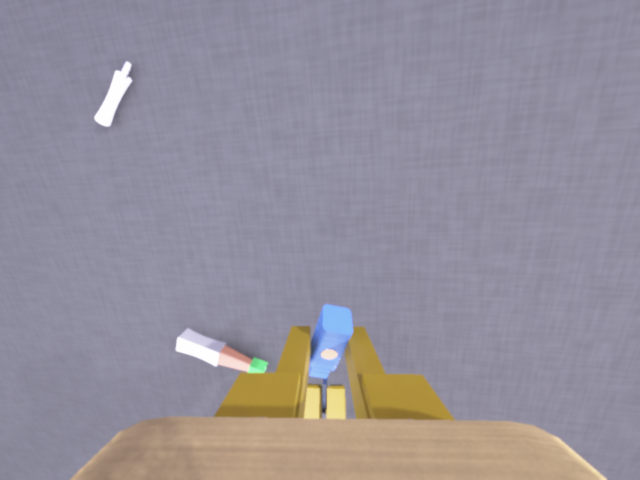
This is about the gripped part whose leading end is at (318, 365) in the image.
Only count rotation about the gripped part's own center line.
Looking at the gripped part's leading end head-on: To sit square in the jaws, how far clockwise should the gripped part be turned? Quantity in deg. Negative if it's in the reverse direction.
0
